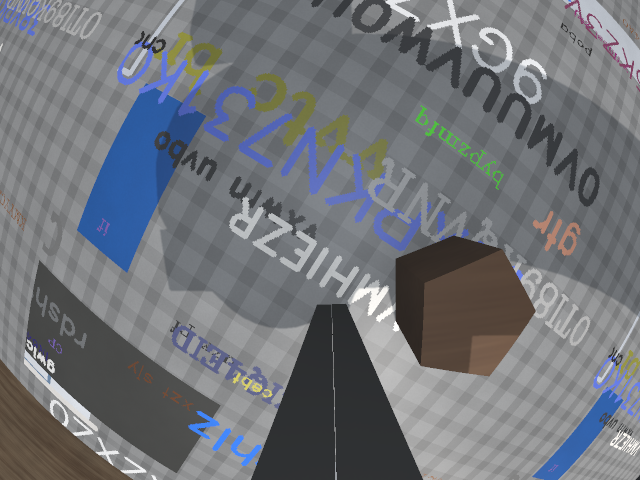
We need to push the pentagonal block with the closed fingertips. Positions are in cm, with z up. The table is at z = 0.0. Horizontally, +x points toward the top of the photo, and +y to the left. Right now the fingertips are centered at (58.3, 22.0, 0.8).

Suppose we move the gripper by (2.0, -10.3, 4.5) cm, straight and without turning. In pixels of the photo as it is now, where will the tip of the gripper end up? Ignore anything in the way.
(613, 289)

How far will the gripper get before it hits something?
About 1.9 cm

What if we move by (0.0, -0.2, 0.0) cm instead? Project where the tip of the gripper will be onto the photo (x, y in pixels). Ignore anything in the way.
(337, 318)

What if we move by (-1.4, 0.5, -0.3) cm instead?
(319, 345)

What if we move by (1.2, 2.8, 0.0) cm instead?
(263, 290)

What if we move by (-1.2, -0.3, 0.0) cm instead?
(338, 344)
